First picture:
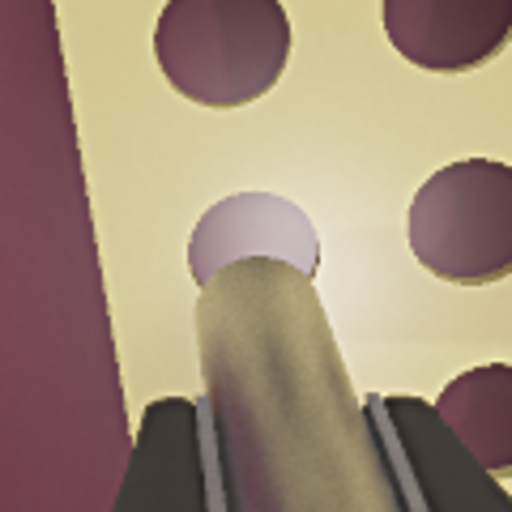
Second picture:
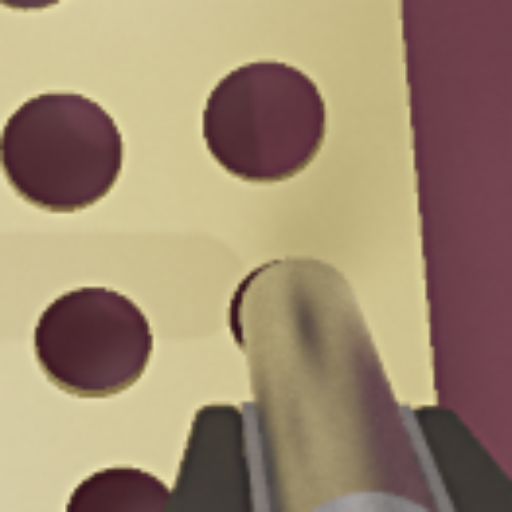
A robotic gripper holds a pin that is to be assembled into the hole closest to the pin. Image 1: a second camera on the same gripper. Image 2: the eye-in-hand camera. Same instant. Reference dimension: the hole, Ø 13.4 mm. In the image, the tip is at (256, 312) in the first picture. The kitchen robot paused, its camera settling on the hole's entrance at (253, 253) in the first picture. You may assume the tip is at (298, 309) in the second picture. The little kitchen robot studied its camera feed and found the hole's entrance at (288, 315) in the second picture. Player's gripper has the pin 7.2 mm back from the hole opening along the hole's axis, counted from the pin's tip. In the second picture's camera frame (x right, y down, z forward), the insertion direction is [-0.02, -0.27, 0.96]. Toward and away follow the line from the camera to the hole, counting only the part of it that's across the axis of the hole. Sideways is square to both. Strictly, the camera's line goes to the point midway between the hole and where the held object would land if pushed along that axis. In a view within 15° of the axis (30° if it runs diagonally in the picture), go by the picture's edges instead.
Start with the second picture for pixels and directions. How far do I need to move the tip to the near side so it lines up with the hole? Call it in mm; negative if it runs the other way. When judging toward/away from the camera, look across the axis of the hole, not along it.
-3.2
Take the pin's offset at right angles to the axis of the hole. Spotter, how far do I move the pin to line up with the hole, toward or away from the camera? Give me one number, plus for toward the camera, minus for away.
-3.2 mm
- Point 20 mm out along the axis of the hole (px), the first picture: (265, 329)
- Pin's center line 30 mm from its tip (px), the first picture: (293, 456)
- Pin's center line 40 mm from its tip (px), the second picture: (347, 498)
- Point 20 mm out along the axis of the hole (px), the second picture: (313, 390)
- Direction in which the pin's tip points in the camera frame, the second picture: [0.02, -0.28, 0.96]
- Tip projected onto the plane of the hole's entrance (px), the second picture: (289, 286)
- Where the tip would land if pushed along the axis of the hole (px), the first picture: (252, 285)
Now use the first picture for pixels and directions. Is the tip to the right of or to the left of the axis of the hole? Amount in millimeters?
Left, 0.6 mm
